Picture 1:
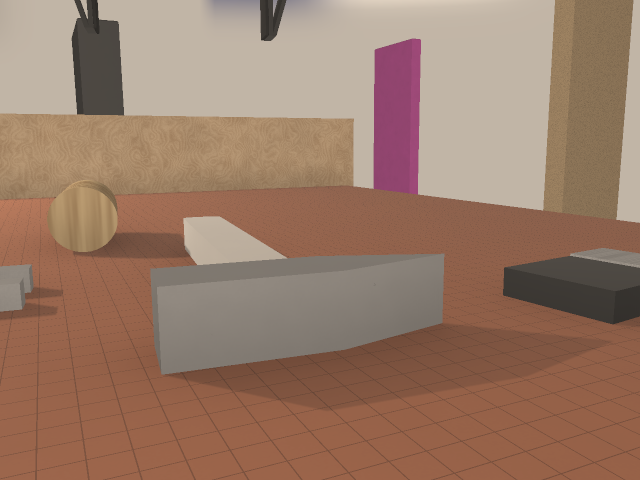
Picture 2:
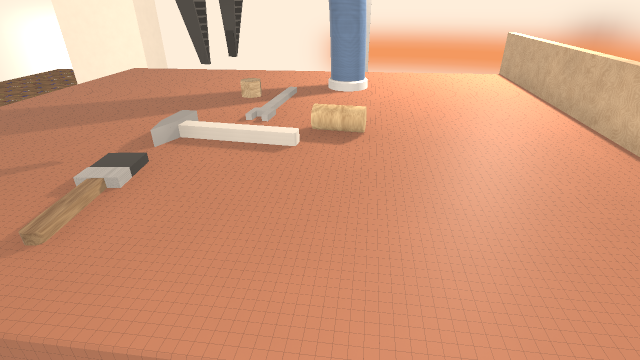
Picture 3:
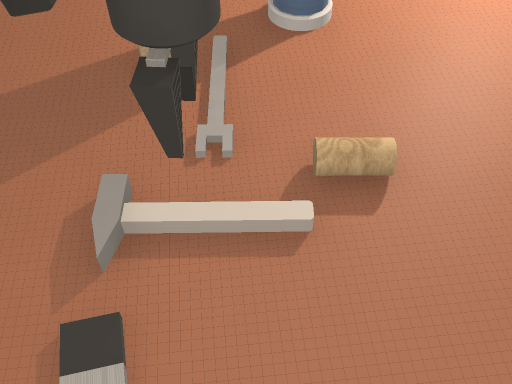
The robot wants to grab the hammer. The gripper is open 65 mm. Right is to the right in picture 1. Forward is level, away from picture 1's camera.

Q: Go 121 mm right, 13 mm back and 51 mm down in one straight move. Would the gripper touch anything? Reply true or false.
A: false
